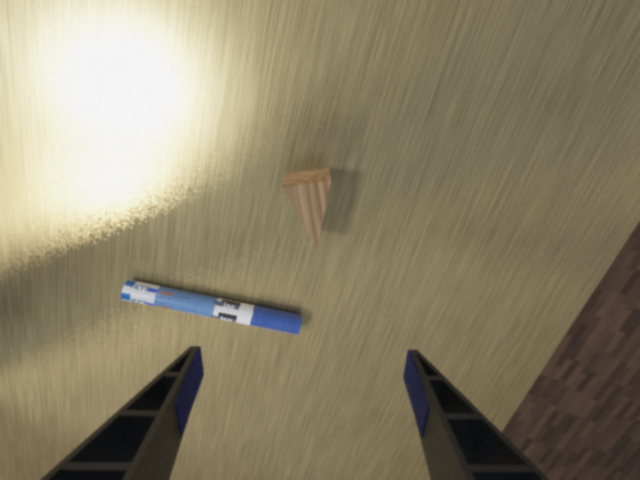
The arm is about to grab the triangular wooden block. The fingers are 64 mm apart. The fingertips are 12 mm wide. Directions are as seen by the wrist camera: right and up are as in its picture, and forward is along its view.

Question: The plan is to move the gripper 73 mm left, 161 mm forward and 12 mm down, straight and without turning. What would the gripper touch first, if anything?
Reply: Nothing

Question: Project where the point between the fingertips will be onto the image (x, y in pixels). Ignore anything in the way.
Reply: (216, 307)

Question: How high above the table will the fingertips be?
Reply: 24 mm
